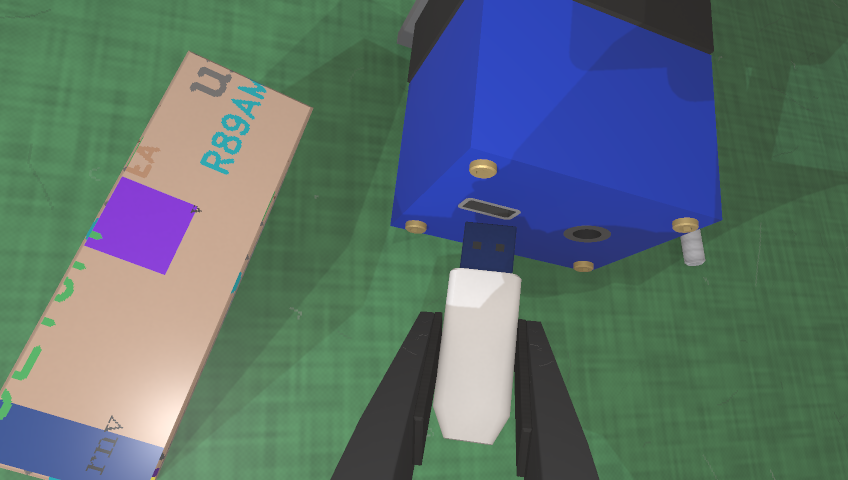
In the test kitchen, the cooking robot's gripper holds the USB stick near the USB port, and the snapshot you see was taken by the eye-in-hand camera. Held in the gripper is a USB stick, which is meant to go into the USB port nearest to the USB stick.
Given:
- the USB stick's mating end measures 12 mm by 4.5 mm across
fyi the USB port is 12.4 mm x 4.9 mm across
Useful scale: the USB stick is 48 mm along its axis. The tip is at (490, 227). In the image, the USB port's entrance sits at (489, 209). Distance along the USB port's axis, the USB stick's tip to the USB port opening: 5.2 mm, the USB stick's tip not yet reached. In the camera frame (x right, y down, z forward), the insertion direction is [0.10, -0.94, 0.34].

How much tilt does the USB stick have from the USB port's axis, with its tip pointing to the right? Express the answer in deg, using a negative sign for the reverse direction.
2
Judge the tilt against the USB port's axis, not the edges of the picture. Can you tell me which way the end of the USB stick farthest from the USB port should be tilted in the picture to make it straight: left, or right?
Right
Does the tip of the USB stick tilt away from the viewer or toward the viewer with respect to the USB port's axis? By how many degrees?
1° away
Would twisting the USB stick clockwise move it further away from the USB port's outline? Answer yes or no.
No
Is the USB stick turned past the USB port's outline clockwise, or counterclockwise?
counterclockwise
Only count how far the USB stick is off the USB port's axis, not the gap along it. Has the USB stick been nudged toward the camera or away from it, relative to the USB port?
Toward it
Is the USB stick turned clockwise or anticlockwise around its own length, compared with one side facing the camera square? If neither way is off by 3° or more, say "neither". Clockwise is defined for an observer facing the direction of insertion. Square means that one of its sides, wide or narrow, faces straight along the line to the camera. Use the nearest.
neither
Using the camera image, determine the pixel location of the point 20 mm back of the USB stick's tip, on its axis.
(481, 309)
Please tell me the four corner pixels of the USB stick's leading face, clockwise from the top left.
(465, 221), (516, 226), (515, 233), (465, 228)
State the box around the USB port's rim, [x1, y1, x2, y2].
[461, 199, 516, 218]
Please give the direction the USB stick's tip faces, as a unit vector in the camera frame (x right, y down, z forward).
[0.14, -0.93, 0.34]
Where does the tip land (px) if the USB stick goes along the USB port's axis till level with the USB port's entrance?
(492, 207)
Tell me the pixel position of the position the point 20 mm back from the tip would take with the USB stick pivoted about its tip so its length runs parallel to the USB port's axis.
(484, 309)
